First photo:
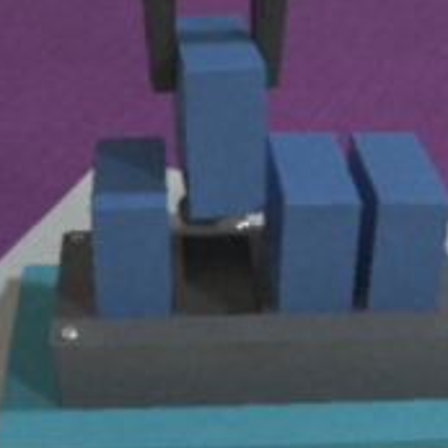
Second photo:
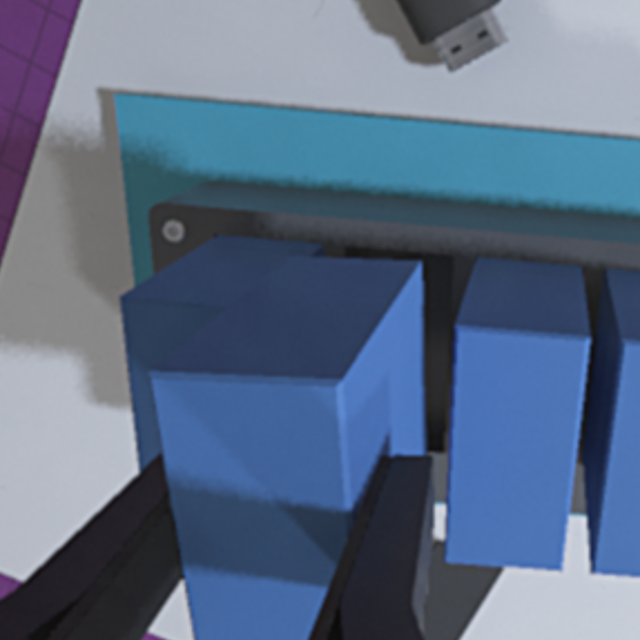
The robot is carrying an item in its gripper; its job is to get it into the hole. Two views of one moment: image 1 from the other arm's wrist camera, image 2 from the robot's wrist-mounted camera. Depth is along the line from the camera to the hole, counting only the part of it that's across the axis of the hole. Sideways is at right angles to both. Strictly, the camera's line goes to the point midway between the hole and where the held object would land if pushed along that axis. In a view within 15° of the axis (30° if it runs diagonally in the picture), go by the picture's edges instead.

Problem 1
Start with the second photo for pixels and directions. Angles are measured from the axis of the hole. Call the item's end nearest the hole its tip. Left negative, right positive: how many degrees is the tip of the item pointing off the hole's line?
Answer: 2°

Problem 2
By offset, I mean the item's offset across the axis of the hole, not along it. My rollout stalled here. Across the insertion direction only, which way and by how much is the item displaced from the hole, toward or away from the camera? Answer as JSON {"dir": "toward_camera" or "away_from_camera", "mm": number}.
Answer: {"dir": "toward_camera", "mm": 6.6}

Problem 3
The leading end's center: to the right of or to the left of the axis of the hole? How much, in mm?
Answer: left, 3.1 mm

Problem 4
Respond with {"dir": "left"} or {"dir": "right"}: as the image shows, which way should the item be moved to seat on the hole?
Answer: {"dir": "right"}

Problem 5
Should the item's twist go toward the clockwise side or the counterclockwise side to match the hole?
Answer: clockwise

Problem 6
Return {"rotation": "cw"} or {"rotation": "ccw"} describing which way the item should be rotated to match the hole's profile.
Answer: {"rotation": "cw"}

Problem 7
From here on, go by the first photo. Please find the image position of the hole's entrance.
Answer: x=219, y=272

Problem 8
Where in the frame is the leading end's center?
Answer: x=217, y=180

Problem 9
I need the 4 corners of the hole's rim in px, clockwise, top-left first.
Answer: x=181, y=235, x=248, y=234, x=262, y=314, x=187, y=316

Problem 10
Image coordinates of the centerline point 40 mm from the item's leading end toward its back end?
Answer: x=213, y=57

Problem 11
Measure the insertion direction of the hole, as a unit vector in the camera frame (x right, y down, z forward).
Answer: [0.04, 0.78, 0.63]

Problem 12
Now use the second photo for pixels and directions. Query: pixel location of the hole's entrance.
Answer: x=397, y=355

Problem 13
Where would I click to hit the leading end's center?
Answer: x=364, y=383

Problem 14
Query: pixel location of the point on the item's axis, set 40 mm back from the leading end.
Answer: x=281, y=524

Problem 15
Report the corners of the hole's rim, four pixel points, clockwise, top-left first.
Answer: x=344, y=245, x=454, y=255, x=444, y=453, x=345, y=445

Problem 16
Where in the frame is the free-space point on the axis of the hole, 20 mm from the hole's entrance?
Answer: x=376, y=398

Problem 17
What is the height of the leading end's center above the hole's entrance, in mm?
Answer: 28.6 mm

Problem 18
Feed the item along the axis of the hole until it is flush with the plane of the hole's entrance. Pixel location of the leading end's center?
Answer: x=396, y=323

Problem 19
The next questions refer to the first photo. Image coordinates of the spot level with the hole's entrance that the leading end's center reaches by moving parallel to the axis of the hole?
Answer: x=217, y=260
